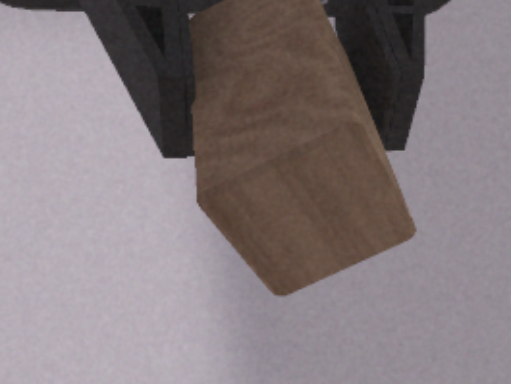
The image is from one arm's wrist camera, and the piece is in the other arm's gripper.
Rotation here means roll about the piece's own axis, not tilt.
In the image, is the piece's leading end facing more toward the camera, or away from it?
toward
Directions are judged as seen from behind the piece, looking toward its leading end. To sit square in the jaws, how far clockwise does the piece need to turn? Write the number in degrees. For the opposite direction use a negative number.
-30
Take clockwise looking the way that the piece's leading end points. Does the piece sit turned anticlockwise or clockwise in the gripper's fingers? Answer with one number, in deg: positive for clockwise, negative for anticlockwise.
30
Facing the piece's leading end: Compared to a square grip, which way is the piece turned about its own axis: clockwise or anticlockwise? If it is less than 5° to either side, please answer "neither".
anticlockwise
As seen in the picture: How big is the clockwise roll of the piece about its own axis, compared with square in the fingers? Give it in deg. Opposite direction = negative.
-30
